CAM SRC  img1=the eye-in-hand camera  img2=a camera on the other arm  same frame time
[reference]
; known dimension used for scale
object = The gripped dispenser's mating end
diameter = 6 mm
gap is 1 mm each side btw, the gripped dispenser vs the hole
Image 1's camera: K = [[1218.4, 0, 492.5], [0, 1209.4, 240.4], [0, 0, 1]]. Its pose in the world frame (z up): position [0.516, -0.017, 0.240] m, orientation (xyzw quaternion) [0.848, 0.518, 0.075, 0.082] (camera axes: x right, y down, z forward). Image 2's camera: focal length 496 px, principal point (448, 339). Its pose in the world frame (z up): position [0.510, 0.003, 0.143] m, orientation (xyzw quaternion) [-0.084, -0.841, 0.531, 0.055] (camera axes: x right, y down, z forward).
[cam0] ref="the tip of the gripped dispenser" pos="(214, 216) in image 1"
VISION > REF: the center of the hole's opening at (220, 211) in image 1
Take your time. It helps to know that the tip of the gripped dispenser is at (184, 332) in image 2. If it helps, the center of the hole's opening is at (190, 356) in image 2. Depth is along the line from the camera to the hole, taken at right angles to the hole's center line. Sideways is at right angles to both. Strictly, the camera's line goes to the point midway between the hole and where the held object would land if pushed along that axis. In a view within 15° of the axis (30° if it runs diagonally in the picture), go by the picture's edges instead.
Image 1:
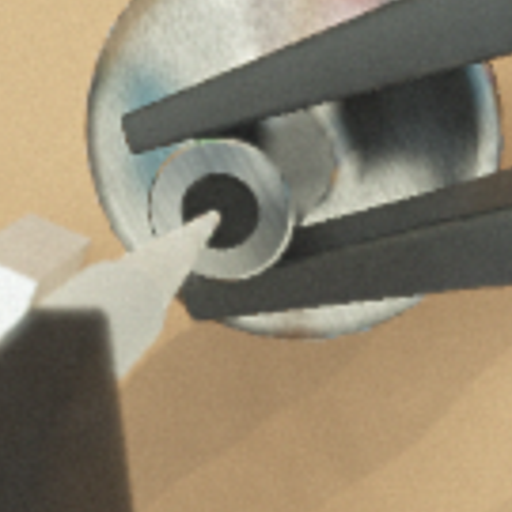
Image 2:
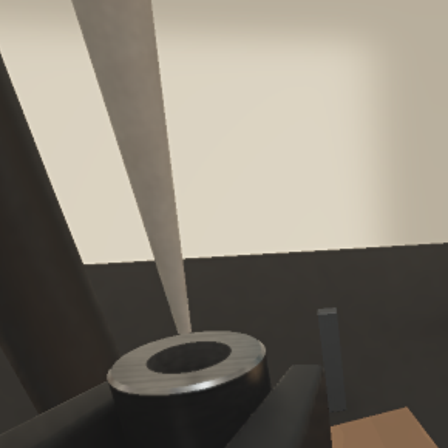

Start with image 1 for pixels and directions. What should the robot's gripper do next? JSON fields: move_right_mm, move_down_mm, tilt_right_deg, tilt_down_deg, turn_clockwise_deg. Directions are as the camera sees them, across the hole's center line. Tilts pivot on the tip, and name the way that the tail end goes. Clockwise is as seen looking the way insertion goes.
{"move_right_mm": 0.0, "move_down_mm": 0.0, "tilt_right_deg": 0, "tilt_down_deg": 0, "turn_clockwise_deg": 0}
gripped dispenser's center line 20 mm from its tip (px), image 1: (160, 266)
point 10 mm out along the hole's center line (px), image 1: (196, 232)
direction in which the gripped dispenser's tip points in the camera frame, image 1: [0.00, -0.22, 0.97]
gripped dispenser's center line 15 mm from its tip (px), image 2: (150, 177)
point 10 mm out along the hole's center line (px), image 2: (169, 261)
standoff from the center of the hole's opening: 2.7 mm
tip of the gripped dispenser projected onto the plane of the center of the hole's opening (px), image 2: (190, 356)
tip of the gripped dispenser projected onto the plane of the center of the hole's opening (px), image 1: (220, 211)
